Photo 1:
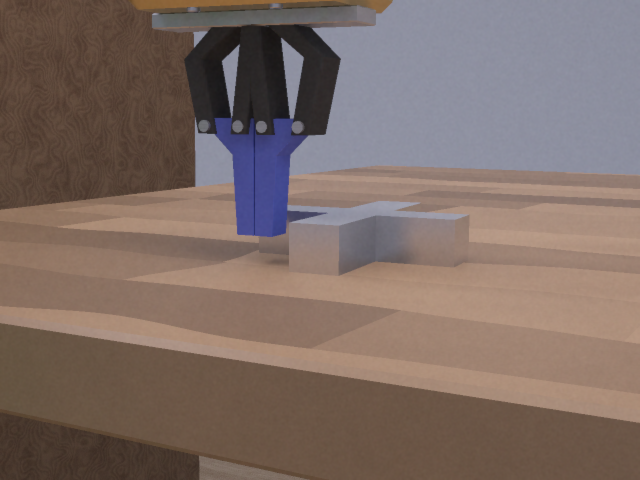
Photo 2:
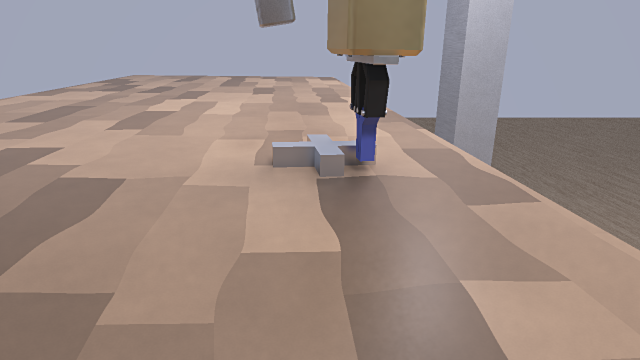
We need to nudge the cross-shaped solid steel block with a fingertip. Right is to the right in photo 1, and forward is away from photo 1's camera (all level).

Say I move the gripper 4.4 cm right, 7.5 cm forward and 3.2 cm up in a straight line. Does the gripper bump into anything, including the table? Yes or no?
Yes
